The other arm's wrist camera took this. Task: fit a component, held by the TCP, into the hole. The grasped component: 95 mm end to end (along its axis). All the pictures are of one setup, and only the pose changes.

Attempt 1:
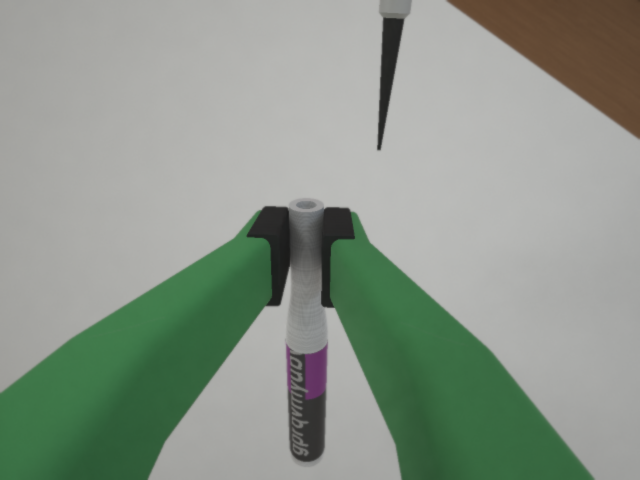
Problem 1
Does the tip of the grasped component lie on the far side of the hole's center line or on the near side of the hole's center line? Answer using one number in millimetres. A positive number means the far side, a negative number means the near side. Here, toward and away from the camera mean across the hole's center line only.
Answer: -18.3
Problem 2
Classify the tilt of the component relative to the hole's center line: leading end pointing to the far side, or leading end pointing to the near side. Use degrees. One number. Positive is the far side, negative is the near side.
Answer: +1
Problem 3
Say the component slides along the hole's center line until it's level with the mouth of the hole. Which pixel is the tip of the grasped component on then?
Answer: (372, 231)
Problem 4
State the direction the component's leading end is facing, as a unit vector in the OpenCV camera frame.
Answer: [-0.04, 0.87, 0.50]

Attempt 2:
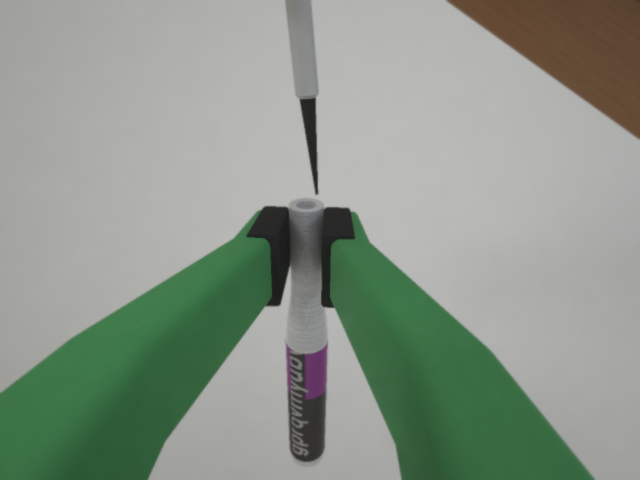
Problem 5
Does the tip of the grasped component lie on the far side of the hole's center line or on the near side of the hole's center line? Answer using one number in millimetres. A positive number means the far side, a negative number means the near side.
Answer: +0.9
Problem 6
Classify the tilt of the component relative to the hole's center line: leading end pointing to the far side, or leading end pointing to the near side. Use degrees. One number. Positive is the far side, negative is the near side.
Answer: -2
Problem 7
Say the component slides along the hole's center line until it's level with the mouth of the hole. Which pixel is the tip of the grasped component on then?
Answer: (316, 203)
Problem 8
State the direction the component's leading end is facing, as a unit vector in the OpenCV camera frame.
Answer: [0.09, 0.89, 0.45]
